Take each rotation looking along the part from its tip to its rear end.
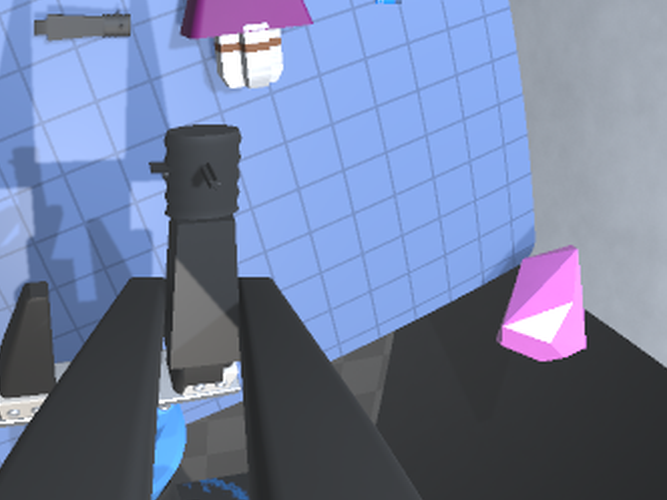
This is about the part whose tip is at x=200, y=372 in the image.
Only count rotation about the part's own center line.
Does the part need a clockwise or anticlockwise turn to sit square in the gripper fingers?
anticlockwise
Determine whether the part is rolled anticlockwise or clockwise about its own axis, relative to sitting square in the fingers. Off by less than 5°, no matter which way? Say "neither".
clockwise
